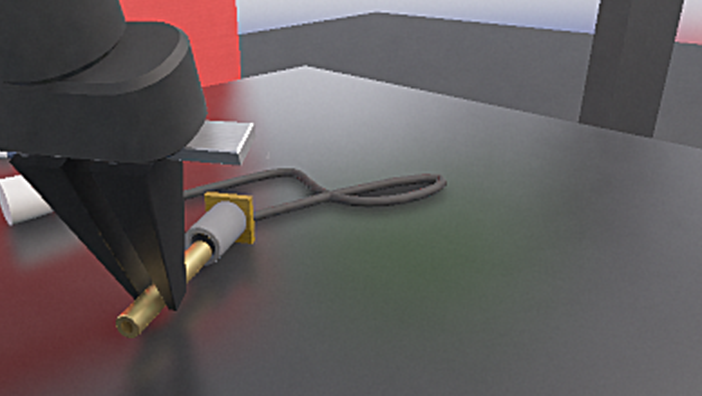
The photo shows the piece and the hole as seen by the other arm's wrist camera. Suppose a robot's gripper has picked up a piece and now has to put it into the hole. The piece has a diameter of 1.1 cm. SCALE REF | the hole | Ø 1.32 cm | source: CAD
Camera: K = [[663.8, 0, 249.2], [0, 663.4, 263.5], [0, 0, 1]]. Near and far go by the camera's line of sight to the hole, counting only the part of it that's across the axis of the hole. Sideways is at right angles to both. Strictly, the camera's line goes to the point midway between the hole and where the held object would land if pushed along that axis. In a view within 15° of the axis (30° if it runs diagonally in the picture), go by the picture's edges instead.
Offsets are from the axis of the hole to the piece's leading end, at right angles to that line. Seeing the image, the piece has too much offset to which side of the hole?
The right
